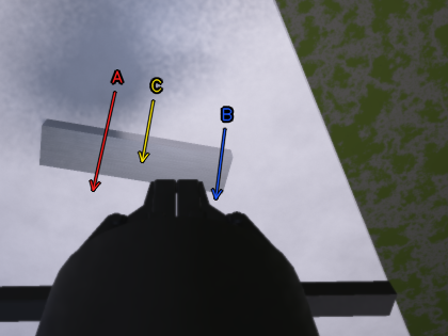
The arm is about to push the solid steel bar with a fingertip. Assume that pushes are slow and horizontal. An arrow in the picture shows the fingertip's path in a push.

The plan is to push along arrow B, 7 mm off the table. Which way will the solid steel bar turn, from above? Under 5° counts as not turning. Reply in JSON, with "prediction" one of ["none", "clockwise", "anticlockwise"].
{"prediction": "clockwise"}
